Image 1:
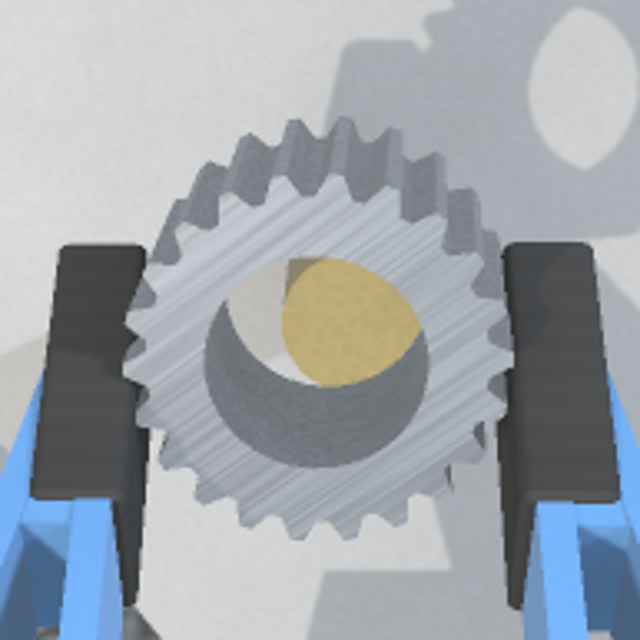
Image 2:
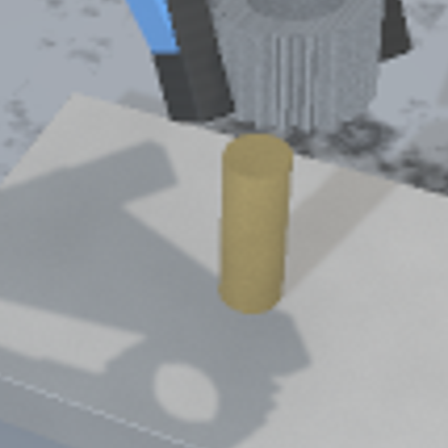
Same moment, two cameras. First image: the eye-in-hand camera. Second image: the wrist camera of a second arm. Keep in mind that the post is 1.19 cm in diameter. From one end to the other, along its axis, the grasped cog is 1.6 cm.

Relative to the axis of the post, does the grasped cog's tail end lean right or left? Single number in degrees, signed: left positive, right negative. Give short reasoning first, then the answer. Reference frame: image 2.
Leading end at [292, 88]
10 mm back along its center line: [294, 32]
If it were straight, that would be at [296, 37]
The difference has a component of 2.2 px left
At about 6.48 px/mm, that's 2.2 / 6.48 = 0.3 mm
Its tail end leans asin(0.3 / 10) = 2° that way, so its leading end points right
Final answer: 2
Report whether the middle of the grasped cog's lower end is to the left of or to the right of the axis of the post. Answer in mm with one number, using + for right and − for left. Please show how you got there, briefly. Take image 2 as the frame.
Leading end at [292, 88], post at [257, 155]
Gap along the axis ≈ 17.8 mm
Pushed straight on, it lands at [286, 172]
Its miss has a component of 30.0 px right
Scale that way ≈ 5.94 px/mm
Offset = 30.0 / 5.94 = 5.1 mm
Final answer: 5.1
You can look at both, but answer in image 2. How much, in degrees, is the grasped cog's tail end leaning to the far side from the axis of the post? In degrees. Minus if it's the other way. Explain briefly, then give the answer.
If it were straight, the grasped cog would be seen about 52° from end-on
It's seen about 60° from end-on
Its tail end leans 60 - 52 = 8° to the far side, so its leading end points to the near side
Final answer: 8
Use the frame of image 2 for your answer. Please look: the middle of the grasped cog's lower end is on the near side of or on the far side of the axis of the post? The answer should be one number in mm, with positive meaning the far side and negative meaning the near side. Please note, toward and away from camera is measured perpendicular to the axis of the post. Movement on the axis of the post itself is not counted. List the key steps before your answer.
Leading end at [292, 88], post at [257, 155]
Gap along the axis ≈ 17.8 mm
Pushed straight on, it lands at [286, 172]
Its miss has a component of 14.7 px to the near side
Scale that way ≈ 3.85 px/mm
Offset = 14.7 / 3.85 = 3.8 mm
Final answer: -3.8
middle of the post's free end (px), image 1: [352, 323]
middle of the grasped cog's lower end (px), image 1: [327, 290]
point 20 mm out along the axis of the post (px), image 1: [356, 375]
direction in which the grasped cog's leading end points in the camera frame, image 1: [0.12, -0.41, 0.90]
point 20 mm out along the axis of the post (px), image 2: [262, 61]
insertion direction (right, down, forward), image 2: [0.07, 0.70, 0.71]
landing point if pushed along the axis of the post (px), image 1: [326, 252]
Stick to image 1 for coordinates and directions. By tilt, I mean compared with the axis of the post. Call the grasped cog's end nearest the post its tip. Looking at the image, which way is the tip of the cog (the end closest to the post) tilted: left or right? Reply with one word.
right
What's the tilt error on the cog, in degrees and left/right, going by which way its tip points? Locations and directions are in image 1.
3° right
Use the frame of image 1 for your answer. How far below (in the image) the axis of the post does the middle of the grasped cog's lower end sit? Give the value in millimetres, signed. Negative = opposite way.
-5.9
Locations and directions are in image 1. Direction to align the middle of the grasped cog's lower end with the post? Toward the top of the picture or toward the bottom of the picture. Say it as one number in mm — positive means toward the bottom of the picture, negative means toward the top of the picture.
5.9
